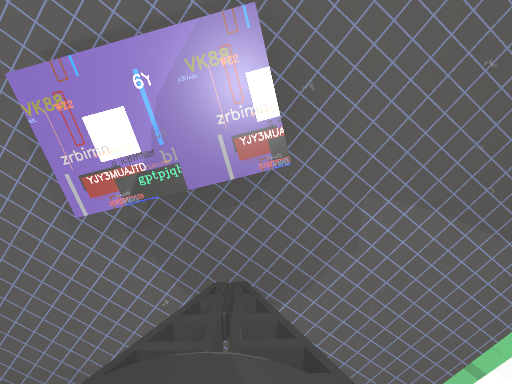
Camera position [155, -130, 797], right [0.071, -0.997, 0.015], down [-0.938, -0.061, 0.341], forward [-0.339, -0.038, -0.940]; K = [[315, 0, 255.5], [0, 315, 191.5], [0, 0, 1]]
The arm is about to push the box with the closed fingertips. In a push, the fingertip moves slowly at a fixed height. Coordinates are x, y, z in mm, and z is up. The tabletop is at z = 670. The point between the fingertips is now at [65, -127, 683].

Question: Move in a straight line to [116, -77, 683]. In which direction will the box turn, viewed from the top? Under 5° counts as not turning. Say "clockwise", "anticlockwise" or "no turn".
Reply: clockwise

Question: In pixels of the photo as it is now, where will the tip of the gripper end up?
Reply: [105, 177]
